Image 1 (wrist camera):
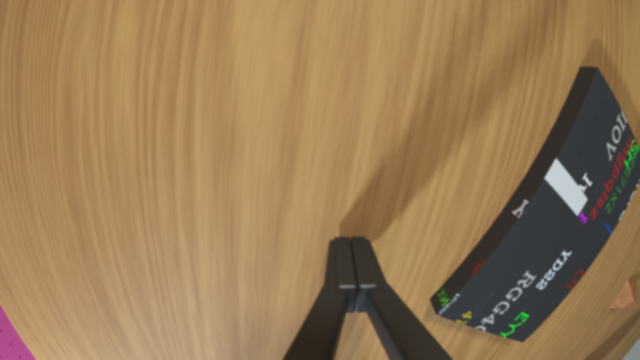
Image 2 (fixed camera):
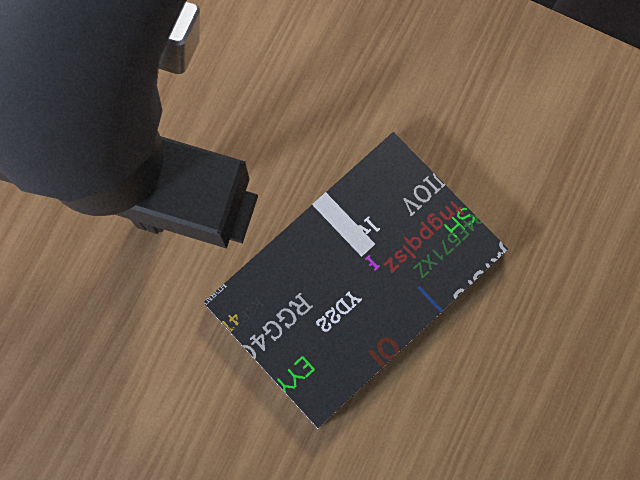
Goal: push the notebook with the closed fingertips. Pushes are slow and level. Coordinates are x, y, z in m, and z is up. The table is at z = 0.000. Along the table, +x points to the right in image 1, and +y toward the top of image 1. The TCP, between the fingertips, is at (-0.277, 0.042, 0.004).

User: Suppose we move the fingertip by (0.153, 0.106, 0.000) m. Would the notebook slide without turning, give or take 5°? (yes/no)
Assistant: no

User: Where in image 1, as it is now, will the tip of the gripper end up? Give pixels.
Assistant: (623, 47)

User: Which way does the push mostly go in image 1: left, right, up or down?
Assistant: right

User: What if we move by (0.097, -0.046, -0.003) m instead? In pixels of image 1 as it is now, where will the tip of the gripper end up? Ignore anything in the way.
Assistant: (508, 301)

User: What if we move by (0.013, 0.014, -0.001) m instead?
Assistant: (384, 217)

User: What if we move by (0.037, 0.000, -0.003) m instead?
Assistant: (433, 242)

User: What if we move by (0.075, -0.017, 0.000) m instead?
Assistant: (496, 269)
